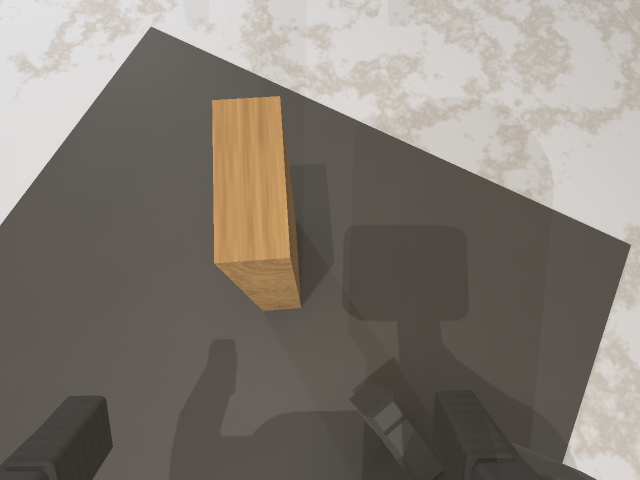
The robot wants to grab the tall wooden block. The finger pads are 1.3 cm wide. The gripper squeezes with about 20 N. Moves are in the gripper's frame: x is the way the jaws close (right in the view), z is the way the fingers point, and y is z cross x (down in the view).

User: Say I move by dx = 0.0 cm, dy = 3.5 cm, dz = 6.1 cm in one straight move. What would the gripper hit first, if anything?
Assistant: The mug

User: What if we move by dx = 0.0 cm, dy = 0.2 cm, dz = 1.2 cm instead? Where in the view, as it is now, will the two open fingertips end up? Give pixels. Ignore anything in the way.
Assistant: (132, 399) and (420, 395)

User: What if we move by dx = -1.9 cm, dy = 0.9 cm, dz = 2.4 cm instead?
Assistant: (87, 397) and (348, 393)
